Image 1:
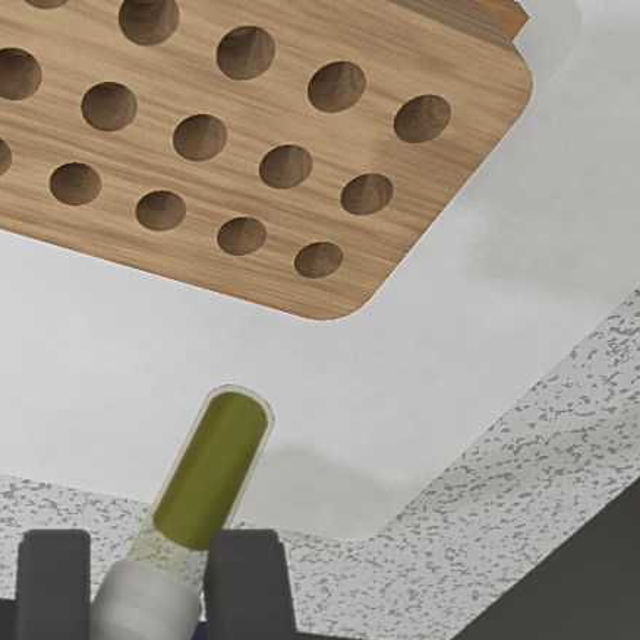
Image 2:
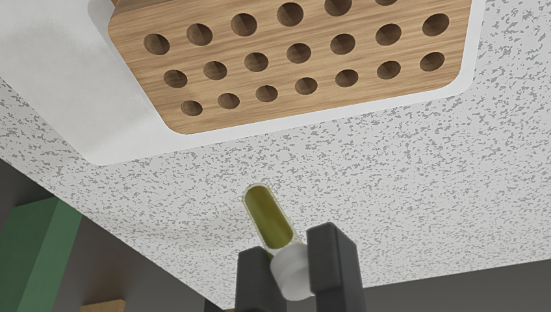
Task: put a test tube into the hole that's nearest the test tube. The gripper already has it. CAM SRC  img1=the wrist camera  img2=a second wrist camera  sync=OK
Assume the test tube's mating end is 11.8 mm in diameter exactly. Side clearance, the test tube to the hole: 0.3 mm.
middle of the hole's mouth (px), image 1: (200, 138)
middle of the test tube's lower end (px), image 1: (241, 407)
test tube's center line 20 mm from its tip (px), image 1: (196, 503)
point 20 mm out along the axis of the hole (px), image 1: (207, 191)
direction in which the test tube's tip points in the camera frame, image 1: [0.43, -0.69, 0.58]
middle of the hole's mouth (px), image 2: (256, 62)
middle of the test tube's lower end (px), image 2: (255, 194)
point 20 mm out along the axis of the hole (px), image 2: (256, 88)
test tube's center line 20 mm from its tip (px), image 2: (274, 228)
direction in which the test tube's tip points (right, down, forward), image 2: [-0.36, -0.51, 0.78]
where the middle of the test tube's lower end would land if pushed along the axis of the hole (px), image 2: (256, 63)
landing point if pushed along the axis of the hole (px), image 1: (202, 135)
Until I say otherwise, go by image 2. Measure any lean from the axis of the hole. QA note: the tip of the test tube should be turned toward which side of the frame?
Right
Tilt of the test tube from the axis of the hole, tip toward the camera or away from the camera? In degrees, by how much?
18 deg away
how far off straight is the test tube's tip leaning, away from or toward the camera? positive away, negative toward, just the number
+18°
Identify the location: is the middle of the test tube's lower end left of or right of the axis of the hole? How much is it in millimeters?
0.0 mm
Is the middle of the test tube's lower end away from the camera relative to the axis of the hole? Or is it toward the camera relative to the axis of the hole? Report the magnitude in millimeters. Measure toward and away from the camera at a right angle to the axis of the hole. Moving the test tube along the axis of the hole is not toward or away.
0.8 mm away
